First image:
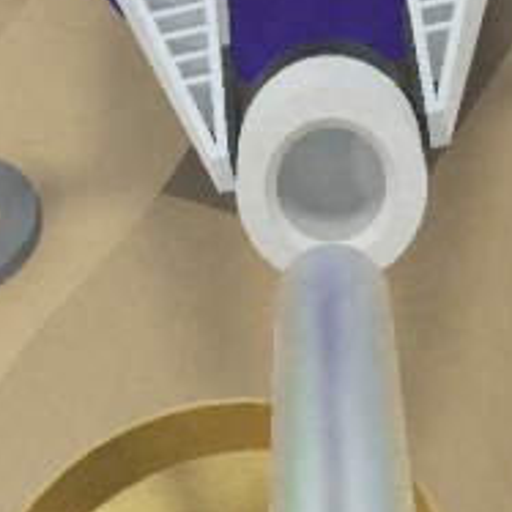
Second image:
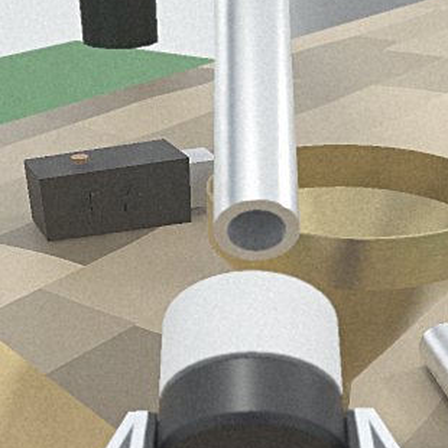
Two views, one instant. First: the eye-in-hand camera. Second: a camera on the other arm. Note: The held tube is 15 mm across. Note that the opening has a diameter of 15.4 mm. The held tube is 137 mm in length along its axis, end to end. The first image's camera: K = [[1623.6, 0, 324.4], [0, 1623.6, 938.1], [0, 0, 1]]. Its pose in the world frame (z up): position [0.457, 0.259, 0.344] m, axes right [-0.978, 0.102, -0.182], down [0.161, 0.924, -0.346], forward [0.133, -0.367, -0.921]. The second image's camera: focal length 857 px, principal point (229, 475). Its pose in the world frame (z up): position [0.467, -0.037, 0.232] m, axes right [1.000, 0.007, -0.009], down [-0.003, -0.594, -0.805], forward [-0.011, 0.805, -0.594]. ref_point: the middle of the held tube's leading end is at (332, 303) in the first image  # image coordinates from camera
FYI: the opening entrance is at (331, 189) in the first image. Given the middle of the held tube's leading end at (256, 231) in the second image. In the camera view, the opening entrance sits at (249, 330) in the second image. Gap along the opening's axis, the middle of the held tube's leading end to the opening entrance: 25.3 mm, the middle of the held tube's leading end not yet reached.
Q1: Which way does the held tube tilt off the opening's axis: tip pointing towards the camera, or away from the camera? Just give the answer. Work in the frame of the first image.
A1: Away
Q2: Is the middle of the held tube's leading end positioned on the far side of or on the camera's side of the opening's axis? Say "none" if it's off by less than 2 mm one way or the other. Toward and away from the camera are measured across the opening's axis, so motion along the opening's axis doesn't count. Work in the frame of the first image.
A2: Far side
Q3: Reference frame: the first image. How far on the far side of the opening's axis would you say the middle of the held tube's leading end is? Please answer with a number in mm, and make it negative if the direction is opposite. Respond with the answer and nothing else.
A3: 5
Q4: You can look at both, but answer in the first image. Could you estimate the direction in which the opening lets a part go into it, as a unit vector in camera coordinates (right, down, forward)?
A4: [-0.01, -0.69, 0.73]
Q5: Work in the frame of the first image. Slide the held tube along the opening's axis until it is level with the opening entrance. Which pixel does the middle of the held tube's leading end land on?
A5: (329, 230)
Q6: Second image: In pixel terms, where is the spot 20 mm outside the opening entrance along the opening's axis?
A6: (248, 232)
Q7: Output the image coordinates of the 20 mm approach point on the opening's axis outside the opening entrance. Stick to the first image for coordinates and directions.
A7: (334, 244)
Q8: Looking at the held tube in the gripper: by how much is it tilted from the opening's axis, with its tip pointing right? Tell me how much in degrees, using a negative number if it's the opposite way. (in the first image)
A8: 0
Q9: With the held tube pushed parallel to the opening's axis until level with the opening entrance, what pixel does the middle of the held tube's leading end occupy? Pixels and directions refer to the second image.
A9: (258, 351)
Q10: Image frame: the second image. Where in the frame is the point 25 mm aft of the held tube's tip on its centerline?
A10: (254, 126)
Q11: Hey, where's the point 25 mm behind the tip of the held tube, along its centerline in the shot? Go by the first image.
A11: (336, 381)
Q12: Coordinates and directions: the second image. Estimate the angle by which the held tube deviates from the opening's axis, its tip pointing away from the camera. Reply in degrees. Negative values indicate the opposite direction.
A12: 2
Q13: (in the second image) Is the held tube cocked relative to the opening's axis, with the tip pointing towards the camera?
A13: No
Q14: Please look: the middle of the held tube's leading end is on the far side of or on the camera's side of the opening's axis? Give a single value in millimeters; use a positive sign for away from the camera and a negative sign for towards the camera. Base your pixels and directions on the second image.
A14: 5
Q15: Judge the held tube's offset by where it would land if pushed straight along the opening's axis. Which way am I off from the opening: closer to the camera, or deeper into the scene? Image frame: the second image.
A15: Deeper into the scene.
